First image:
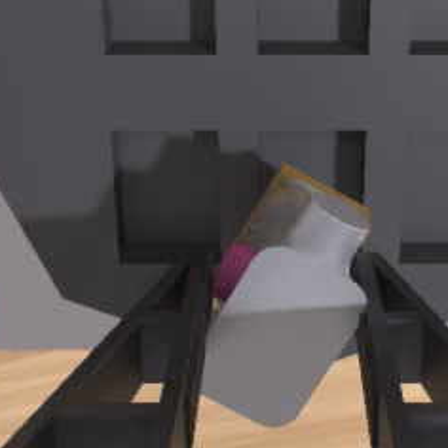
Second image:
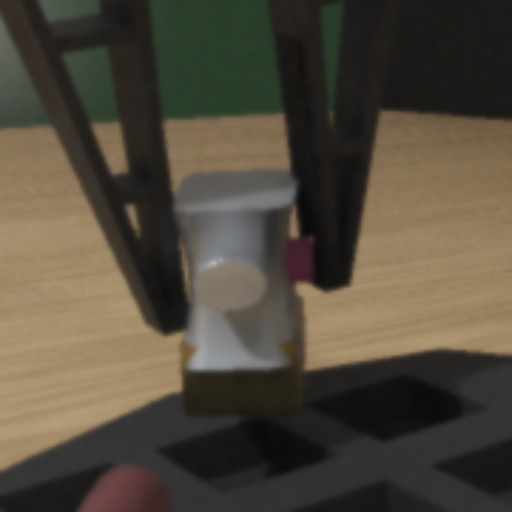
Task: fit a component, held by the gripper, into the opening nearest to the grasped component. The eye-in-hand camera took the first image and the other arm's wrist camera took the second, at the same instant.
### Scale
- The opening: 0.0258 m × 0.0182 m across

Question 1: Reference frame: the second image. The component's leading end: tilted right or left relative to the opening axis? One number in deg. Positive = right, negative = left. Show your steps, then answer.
Leading end at (248, 389)
20 mm back along its center line: (240, 255)
If it were straight, that would be at (226, 255)
The difference has a component of 14.1 px right
At about 7.11 px/mm, that's 14.1 / 7.11 = 2.0 mm
Its rear end leans asin(2.0 / 20) = 6° that way, so its leading end points left
So: -6
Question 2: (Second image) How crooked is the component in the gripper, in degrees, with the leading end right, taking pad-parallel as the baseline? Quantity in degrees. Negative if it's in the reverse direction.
-5
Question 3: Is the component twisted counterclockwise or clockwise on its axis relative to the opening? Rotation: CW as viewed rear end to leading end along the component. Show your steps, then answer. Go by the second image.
Across its leading end, its midline runs from (195, 391) to (300, 387)
Matched to the opening, that would run from (199, 399) to (295, 379)
So it's rolled about 29° clockwise
So: Clockwise
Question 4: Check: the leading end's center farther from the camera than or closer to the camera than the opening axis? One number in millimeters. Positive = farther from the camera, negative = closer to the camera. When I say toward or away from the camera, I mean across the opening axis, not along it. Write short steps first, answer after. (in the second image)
The second image: leading end at (248, 389), opening at (244, 452)
The first image: leading end at (291, 239), opening at (311, 198)
Let g be the gap along the axis, d the offset away from the second image's camera, and s the offset to the right in the second image
s ≈ 2.0 mm
In the second image it looks 8.9 mm out along the axis: 0.95 g + 0.32 d = 8.9
In the first image it looks 6.4 mm out along the axis: 0.48 g + 0.8 d - 0.37 s = 6.4
Solving: g = 8.0 mm, d = 4.1 mm
So: 4.1
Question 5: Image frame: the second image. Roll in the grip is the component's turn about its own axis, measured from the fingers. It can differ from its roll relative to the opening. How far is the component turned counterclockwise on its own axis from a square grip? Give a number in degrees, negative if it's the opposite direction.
-29
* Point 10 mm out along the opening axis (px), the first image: (312, 228)
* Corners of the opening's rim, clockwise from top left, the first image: (257, 130), (366, 130), (361, 263), (259, 263)
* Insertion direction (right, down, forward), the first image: [0.00, -0.35, 0.94]
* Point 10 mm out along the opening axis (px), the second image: (233, 386)
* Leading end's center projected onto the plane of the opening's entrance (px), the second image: (256, 440)
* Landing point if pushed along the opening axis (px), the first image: (290, 215)
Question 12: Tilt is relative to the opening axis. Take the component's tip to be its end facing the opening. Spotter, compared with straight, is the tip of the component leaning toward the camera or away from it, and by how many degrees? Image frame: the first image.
Away from the camera, 4°
